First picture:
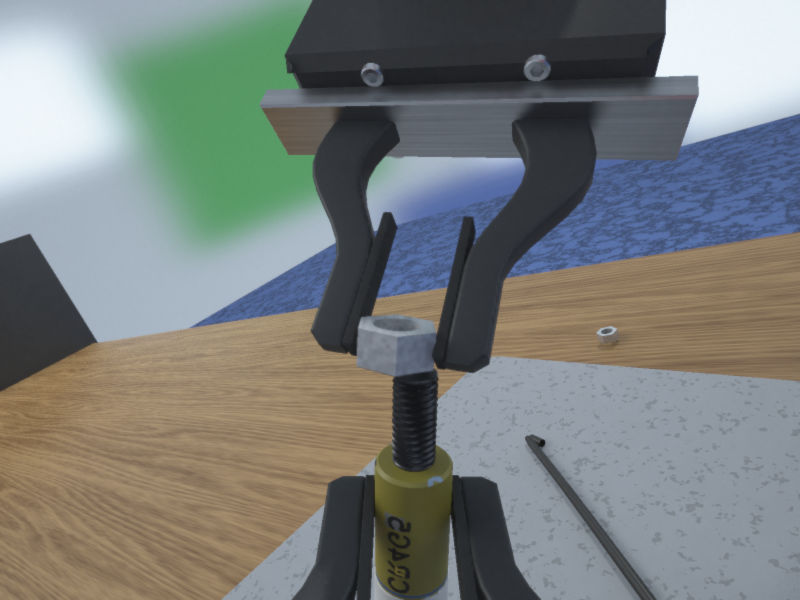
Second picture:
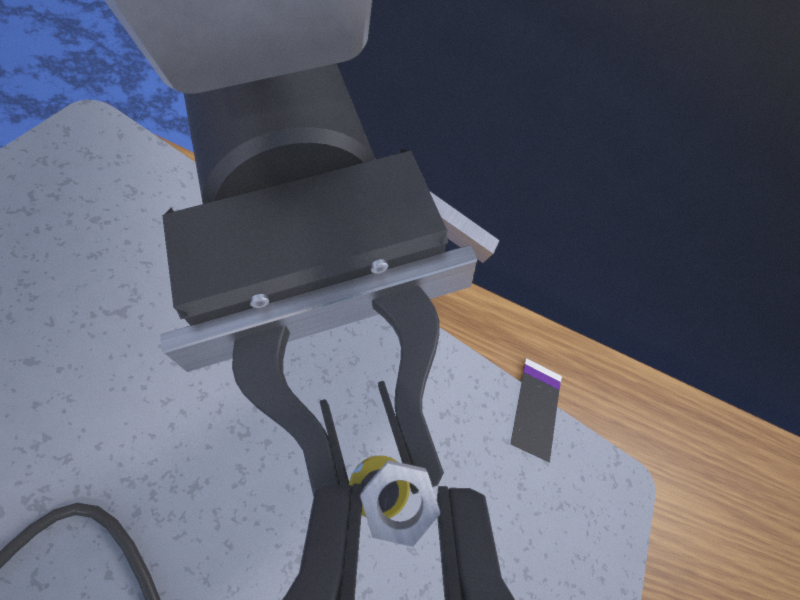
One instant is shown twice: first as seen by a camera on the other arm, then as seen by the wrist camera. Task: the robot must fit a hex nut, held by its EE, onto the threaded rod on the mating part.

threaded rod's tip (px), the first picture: (415, 371)
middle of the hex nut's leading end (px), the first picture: (394, 362)
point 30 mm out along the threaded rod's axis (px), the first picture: (419, 191)
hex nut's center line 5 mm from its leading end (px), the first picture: (396, 334)
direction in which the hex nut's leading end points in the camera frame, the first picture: [-0.06, 0.98, 0.21]
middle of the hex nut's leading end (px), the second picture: (399, 498)
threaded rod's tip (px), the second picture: (378, 491)
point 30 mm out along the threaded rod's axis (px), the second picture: (377, 504)
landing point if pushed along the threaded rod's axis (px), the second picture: (399, 497)
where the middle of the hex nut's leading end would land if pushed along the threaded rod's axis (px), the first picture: (394, 366)

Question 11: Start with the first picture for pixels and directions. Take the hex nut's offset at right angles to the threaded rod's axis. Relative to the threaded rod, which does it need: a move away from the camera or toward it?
toward

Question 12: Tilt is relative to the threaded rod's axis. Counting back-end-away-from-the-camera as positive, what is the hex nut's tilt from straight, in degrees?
5 degrees

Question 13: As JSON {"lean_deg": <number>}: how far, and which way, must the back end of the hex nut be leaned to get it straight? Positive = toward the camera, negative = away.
{"lean_deg": 5}

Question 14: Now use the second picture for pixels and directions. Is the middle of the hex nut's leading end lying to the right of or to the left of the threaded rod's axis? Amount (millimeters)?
right, 4.1 mm
